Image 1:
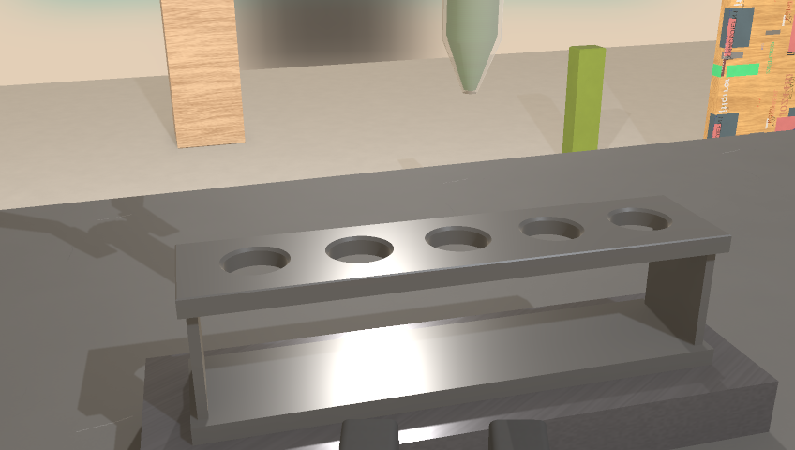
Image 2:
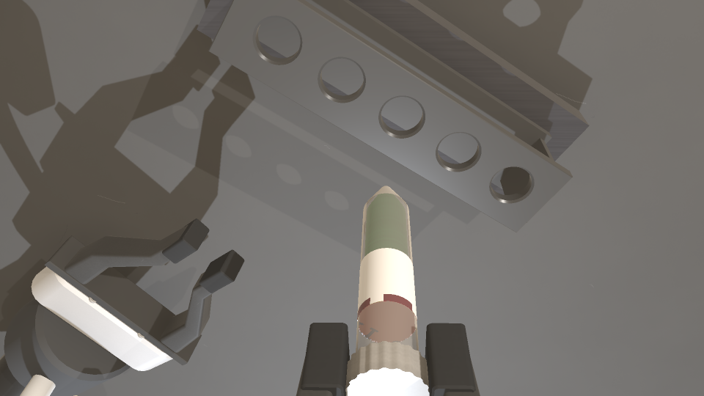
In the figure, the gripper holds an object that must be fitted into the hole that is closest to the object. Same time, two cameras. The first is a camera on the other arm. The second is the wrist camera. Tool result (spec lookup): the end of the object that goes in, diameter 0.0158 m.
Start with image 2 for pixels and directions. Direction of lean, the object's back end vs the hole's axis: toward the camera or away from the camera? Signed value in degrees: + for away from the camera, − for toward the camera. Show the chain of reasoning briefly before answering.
Tip at [385, 190]
50 mm back along its center line: [386, 282]
If it were straight, that would be at [383, 282]
The difference has a component of 0.1 px away from the camera
At about 2.6 px/mm, that's 0.1 / 2.6 = 0.0 mm
Its back end leans asin(0.0 / 50) = 0° that way
Answer: 0

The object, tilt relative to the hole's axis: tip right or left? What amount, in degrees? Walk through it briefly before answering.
Tip at [385, 190]
50 mm back along its center line: [386, 282]
If it were straight, that would be at [383, 282]
The difference has a component of 3.1 px right
At about 3.45 px/mm, that's 3.1 / 3.45 = 0.9 mm
Its back end leans asin(0.9 / 50) = 1° that way, so its tip points left
Answer: 1° left

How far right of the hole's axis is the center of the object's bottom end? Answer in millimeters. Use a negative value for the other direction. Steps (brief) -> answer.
Tip at [385, 190], hole at [401, 117]
Gap along the axis ≈ 46.6 mm
Pushed straight in, it lands at [387, 133]
Its miss has a component of 14.6 px left
Scale that way ≈ 2.31 px/mm
Offset = 14.6 / 2.31 = 6.3 mm
Answer: -6.3

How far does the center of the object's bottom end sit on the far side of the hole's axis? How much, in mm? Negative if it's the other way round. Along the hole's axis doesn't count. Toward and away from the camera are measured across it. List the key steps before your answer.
Image 2: tip at [385, 190], hole at [401, 117]
Image 1: tip at [469, 92], hole at [458, 238]
Let g be the gap along the axis, d the offset away from image 2's camera, and s the offset to the right in image 2
s ≈ -6.3 mm
In image 2 it looks 26.3 mm out along the axis: 0.42 g + 0.91 d + 0.03 s = 26.3
In image 1 it looks 39.4 mm out along the axis: 0.92 g - 0.23 d + 0.31 s = 39.4
Solving: g = 46.8 mm, d = 7.5 mm
Answer: 7.5
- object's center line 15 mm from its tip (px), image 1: [471, 35]
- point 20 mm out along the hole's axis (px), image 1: [459, 175]
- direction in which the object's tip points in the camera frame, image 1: [0.00, 0.93, 0.36]
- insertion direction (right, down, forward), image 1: [0.01, 0.93, 0.37]
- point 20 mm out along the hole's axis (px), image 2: [402, 138]
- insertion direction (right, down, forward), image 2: [0.06, -0.54, 0.84]
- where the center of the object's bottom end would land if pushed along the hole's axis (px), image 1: [465, 251]
